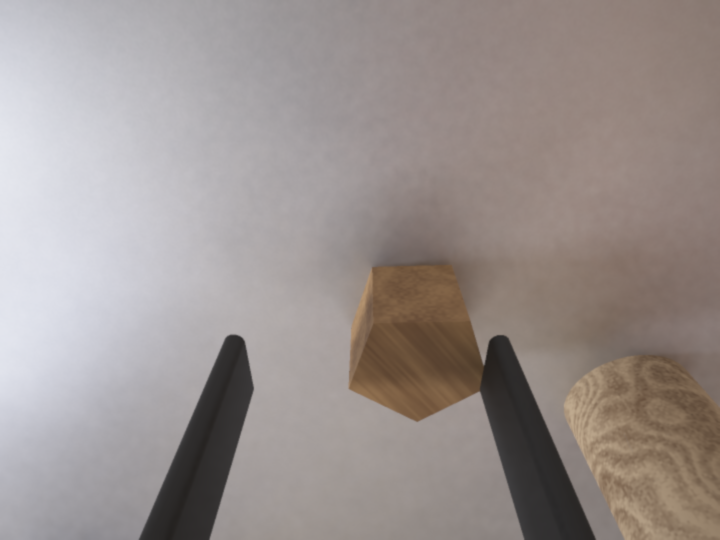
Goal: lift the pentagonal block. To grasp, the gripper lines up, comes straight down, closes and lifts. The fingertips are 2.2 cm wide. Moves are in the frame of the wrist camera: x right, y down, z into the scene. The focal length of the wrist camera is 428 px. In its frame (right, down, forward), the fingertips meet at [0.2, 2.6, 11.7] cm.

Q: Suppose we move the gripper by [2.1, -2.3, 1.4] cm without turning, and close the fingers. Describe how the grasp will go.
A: It's held firmly, and lifts cleanly.
